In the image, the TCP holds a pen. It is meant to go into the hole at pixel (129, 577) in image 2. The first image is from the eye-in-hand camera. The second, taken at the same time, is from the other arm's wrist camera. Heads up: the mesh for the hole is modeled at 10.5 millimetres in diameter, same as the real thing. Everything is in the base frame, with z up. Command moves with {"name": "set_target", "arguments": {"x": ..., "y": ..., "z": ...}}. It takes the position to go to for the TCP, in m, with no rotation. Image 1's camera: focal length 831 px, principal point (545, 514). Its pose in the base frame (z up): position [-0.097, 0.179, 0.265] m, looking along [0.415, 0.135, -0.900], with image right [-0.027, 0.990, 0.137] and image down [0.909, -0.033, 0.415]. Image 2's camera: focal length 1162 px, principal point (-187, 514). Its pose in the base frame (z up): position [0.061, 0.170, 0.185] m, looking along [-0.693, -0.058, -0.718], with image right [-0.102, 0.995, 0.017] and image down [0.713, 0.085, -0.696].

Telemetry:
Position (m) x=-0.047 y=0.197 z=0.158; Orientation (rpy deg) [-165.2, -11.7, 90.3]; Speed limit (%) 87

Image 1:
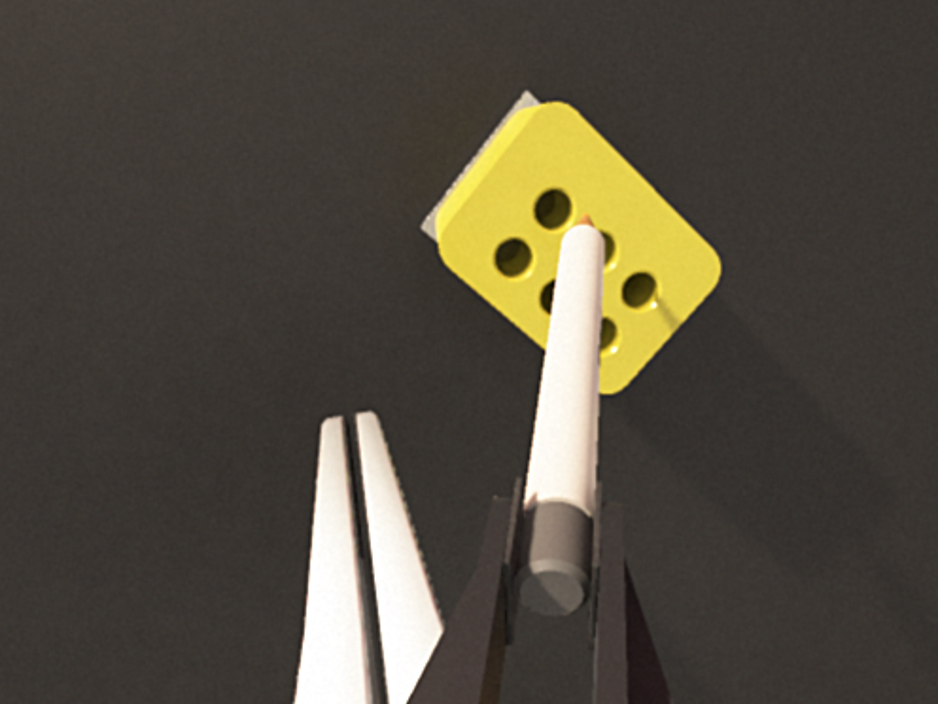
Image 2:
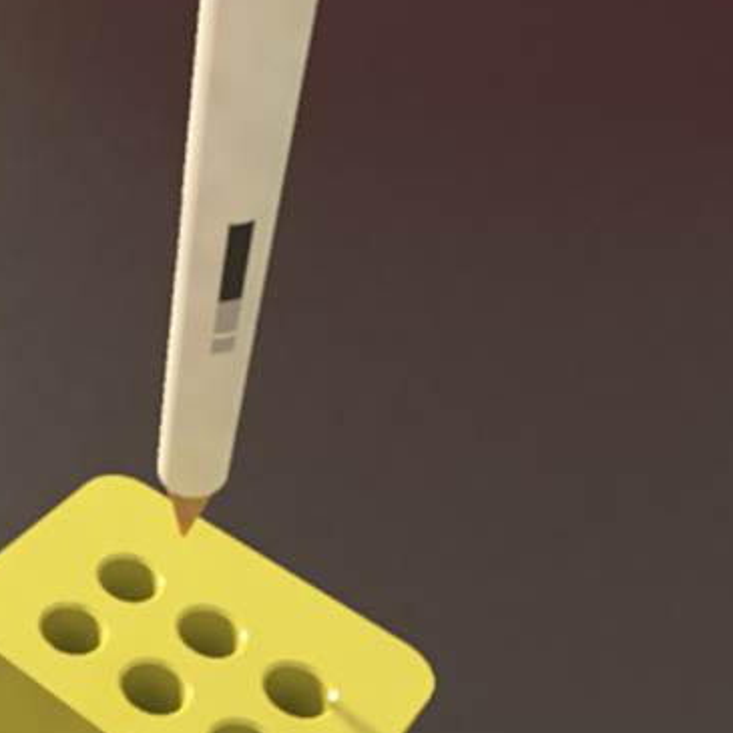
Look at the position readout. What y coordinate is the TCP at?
0.197 m

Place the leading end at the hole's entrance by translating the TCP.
{"name": "set_target", "arguments": {"x": -0.047, "y": 0.191, "z": 0.146}}
